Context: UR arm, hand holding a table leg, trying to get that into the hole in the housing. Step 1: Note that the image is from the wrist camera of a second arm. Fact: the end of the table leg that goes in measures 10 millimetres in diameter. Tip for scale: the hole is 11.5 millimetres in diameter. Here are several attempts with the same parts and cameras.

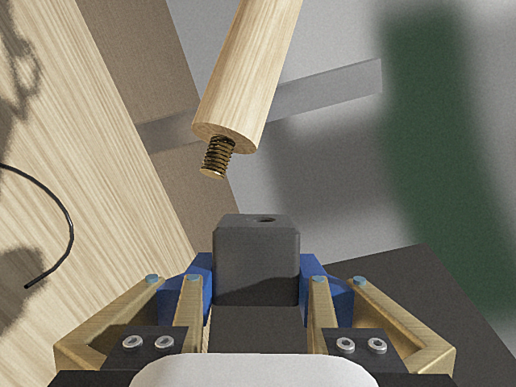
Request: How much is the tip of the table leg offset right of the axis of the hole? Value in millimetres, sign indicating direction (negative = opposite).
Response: -20
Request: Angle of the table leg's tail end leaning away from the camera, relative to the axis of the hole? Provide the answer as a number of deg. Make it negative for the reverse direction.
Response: 16.5

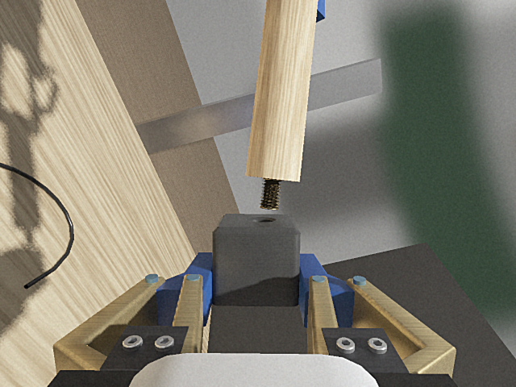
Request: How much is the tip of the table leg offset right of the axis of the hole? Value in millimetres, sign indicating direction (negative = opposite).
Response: 4
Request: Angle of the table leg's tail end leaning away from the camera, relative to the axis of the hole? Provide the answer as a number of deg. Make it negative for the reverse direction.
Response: 2.8

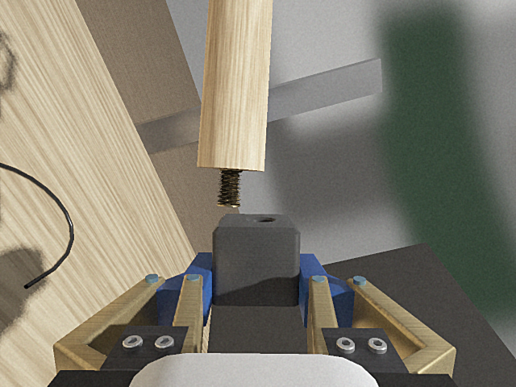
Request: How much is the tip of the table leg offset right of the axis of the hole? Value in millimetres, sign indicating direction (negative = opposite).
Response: -14
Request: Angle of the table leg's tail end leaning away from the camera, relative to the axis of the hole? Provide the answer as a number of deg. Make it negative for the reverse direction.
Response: 3.1

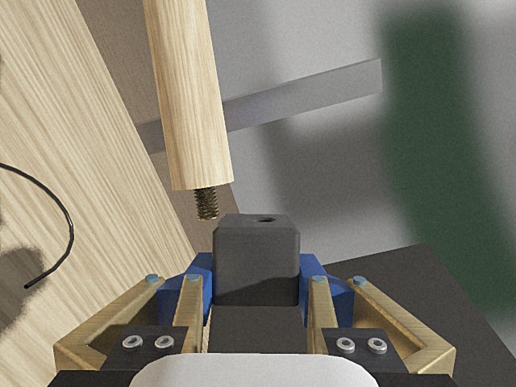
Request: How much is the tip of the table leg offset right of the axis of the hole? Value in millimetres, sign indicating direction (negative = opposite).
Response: -23
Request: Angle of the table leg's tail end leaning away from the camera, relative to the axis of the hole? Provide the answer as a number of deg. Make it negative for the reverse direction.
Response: -1.8

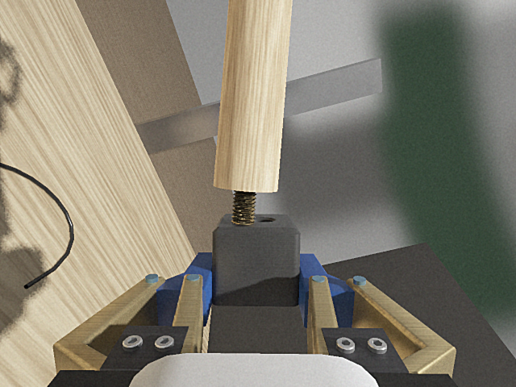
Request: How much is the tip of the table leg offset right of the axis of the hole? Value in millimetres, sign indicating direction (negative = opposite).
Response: -8
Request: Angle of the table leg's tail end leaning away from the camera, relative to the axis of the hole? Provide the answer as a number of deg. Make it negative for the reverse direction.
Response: -1.2

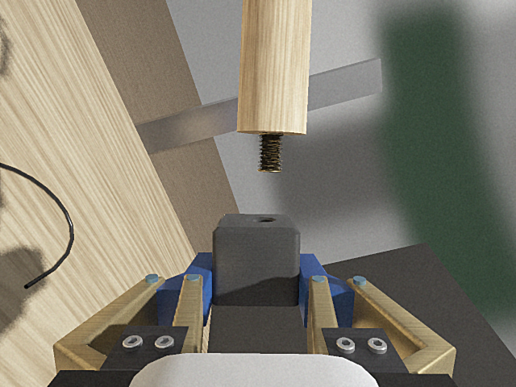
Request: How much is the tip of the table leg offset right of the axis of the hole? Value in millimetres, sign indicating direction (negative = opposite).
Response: 3
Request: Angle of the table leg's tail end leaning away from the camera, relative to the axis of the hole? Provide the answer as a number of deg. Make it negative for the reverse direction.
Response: -1.8

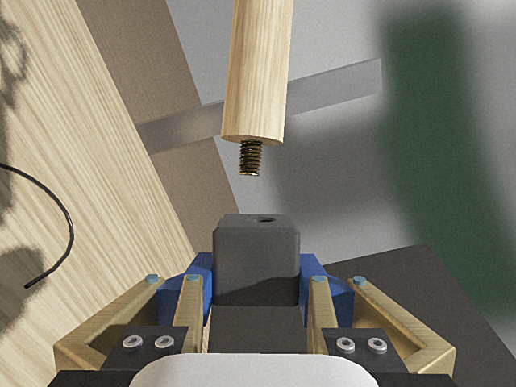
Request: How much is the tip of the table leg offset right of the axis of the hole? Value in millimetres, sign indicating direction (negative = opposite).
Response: -6
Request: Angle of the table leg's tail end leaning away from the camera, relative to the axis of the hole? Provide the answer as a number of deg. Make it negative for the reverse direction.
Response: 4.8

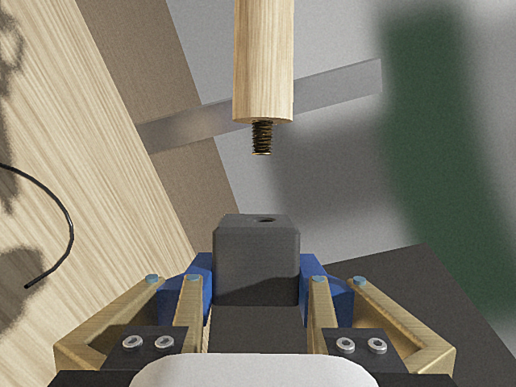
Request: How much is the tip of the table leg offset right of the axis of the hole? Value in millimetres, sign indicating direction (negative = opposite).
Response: 0
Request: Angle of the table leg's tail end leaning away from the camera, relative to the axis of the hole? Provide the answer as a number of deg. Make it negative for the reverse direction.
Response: 0.0
